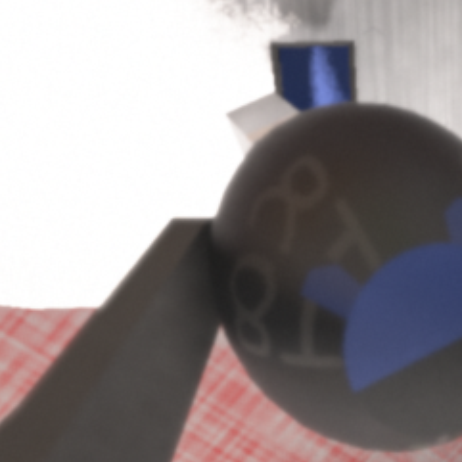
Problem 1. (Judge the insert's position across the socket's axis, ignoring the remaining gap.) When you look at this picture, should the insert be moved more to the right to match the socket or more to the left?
right

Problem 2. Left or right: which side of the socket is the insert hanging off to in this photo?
left

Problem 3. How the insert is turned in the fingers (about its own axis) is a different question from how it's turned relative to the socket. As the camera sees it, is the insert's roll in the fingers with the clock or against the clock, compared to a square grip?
against the clock

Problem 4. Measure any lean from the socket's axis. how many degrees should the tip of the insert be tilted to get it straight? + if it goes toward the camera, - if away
+9°

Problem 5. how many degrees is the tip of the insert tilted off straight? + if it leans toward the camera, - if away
-9°

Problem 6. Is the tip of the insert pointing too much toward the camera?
No

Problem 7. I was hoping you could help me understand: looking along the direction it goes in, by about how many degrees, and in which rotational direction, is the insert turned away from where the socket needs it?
18° counterclockwise

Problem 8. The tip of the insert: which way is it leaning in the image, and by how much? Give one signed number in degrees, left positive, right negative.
18°
